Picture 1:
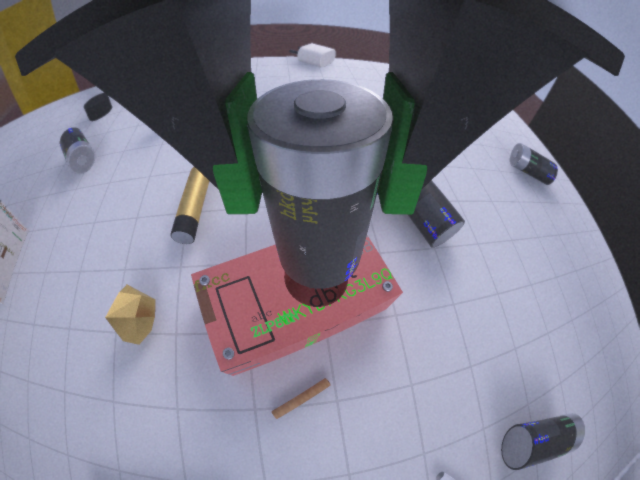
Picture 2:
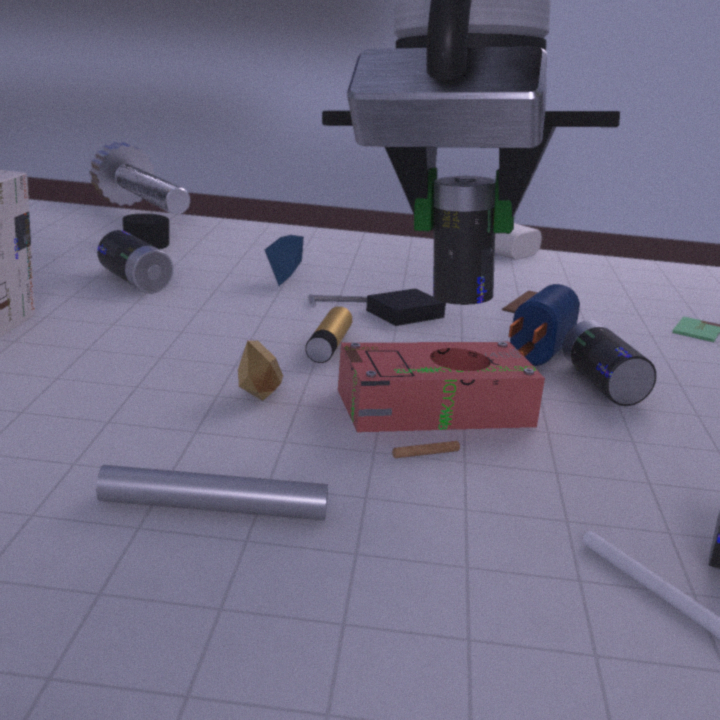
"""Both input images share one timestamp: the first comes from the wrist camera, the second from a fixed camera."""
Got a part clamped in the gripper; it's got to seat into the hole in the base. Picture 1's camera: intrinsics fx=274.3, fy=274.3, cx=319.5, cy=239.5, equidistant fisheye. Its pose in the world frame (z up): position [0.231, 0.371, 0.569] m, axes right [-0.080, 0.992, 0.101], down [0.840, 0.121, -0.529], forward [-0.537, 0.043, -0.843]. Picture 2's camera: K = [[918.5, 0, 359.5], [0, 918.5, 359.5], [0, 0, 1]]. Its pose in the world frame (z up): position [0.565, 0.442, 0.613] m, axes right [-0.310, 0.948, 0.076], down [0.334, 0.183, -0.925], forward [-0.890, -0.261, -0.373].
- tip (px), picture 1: x=320, y=250
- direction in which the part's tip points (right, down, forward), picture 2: [0.02, 0.94, 0.35]
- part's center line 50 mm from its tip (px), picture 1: x=320, y=106
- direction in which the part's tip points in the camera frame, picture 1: [0.00, 0.54, 0.84]
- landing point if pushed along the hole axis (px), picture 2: x=454, y=362
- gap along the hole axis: 31 mm
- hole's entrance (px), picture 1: x=316, y=276

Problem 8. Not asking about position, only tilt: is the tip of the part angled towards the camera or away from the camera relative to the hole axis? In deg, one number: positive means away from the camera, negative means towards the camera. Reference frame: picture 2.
-1
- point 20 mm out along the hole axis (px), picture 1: x=321, y=253
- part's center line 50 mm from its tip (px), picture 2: x=465, y=180

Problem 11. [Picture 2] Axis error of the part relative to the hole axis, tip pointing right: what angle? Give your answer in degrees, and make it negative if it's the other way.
6

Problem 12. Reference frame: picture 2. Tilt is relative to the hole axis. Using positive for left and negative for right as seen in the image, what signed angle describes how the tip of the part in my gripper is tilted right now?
-6°
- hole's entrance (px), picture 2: x=460, y=359
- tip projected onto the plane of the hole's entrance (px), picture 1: x=312, y=287

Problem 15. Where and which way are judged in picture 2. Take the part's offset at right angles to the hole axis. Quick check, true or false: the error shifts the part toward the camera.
True

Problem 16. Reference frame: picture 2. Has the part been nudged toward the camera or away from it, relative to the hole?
Toward it
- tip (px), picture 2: x=463, y=296
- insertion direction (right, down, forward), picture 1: [-0.10, 0.53, 0.84]
